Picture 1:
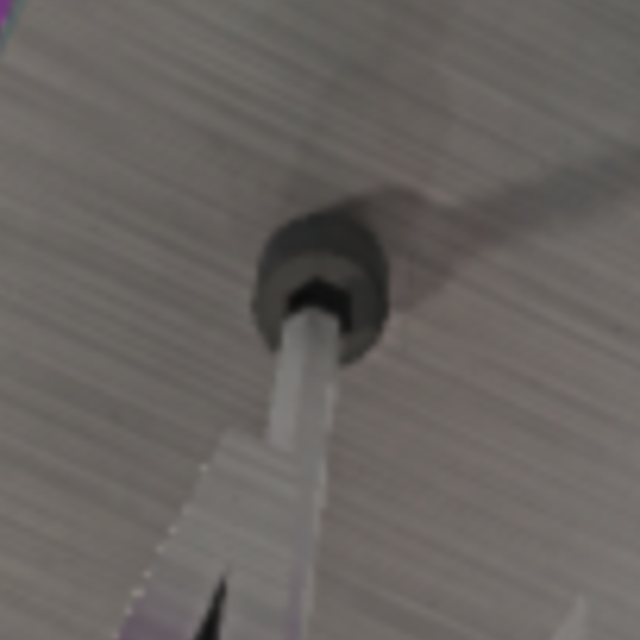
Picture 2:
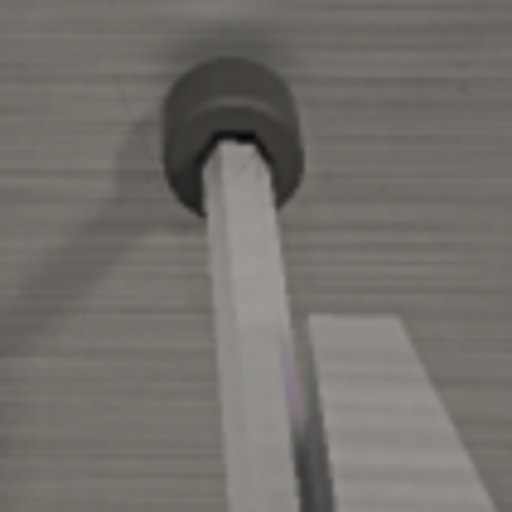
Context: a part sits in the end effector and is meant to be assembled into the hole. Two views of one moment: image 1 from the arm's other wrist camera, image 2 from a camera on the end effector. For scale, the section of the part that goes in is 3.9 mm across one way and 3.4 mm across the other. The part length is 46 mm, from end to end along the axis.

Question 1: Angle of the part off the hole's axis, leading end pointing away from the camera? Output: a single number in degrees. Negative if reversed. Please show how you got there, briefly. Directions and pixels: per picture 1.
If it were straight, the part would be seen about 25° from end-on
It's seen about 27° from end-on
Its rear end leans 27 - 25 = 2° away from the camera, so its leading end points towards the camera
Final answer: -2
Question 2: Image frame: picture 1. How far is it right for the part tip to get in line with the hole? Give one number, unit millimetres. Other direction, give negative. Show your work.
Leading end at (313, 332), hole at (319, 311)
Gap along the axis ≈ 1.9 mm
Pushed straight in, it lands at (314, 320)
Its miss has a component of 4.3 px left
Scale that way ≈ 15.87 px/mm
Offset = 4.3 / 15.87 = 0.3 mm
Final answer: 0.3
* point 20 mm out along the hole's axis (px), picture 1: (305, 454)
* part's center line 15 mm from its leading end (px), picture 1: (297, 448)
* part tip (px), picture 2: (235, 168)
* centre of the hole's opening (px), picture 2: (233, 164)
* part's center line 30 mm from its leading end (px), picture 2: (266, 449)
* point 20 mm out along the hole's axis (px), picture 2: (251, 347)
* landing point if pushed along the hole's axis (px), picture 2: (234, 153)
